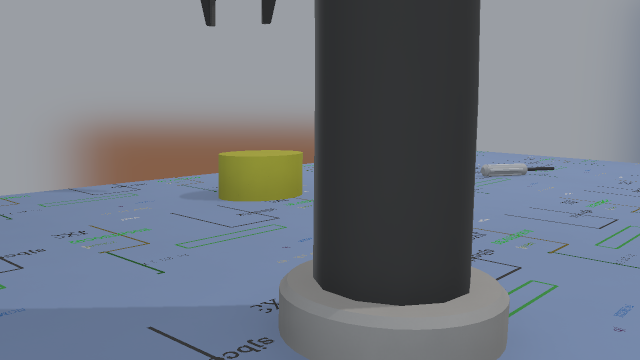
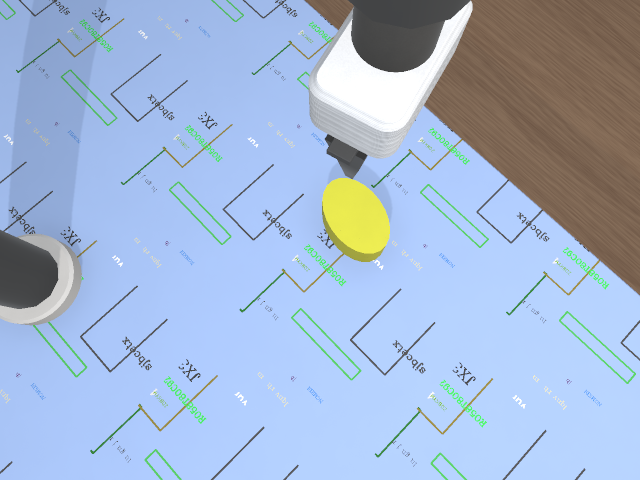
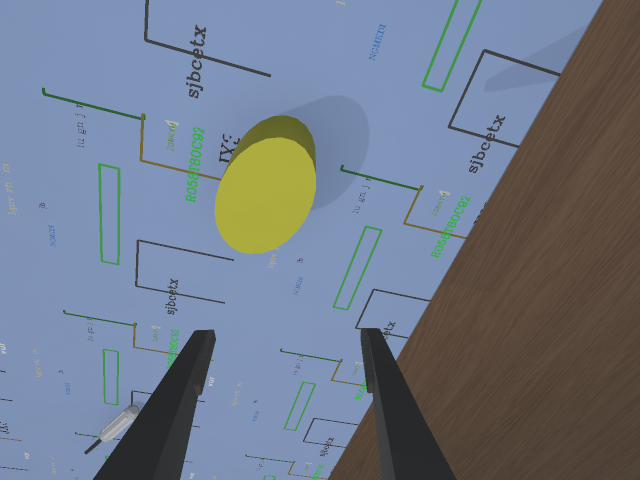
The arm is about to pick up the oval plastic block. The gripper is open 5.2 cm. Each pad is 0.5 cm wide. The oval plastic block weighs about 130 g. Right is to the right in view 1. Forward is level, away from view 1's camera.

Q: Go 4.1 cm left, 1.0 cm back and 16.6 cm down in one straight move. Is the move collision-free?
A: No.
